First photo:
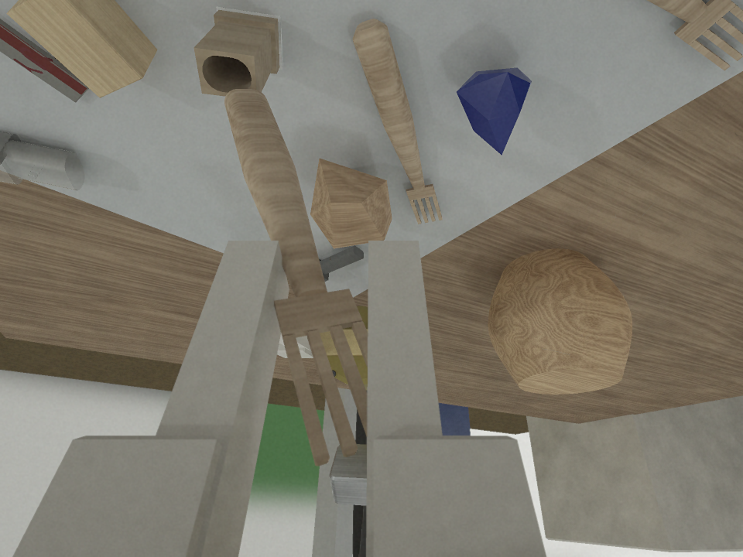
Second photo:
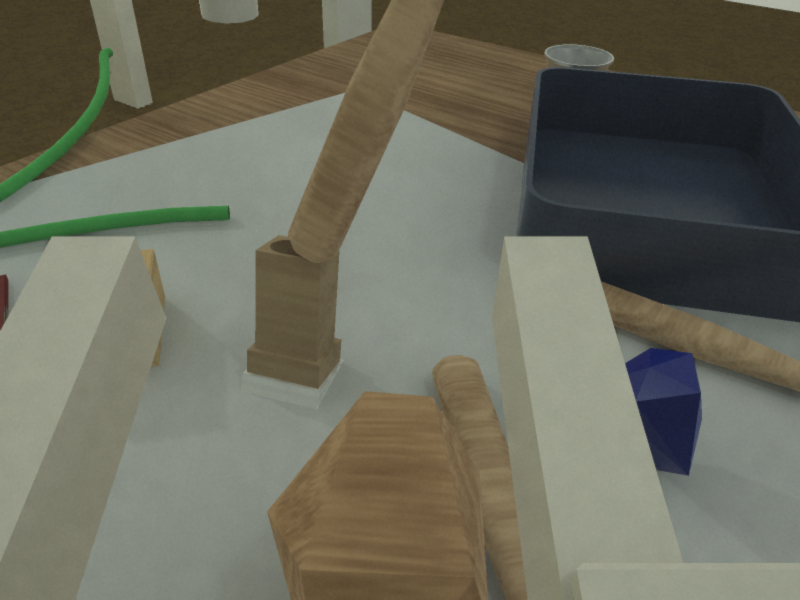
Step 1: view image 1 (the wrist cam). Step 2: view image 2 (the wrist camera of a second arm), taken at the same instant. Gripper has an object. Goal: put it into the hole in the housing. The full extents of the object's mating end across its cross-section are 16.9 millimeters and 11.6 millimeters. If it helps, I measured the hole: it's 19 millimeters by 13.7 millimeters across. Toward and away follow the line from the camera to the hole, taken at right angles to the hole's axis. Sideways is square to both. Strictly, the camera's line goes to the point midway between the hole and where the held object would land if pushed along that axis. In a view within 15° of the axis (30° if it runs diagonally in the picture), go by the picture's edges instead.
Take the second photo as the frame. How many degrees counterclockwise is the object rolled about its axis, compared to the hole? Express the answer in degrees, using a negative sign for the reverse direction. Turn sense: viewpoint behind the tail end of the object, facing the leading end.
-2
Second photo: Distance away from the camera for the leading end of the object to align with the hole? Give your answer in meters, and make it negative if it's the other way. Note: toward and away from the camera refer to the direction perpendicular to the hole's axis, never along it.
0.0098
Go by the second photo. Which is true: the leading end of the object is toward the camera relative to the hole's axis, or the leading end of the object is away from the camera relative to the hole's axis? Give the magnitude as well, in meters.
toward, 0.0098 m
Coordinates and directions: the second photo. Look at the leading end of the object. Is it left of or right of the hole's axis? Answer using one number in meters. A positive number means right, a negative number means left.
0.0031
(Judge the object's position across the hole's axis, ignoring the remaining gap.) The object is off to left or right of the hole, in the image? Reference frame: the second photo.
Right
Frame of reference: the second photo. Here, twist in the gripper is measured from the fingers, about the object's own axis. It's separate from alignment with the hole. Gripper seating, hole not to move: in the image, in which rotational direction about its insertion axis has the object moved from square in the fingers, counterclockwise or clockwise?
Clockwise
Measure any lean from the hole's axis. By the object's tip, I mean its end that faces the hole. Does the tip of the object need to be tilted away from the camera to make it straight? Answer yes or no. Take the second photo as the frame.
no
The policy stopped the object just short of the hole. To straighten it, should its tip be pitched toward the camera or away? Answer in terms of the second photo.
Its tip should be pitched toward the camera.
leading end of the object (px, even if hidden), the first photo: [244, 99]
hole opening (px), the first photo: [227, 75]
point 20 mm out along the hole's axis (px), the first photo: [213, 95]
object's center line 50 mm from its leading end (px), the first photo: [267, 164]
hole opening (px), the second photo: [298, 248]
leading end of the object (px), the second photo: [308, 253]
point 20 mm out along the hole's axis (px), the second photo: [300, 189]
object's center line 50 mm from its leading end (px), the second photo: [371, 109]
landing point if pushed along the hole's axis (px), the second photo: [307, 259]
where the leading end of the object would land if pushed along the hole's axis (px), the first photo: [245, 97]
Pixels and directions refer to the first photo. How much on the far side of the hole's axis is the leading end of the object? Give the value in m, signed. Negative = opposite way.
0.0029
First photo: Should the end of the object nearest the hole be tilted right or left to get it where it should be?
right
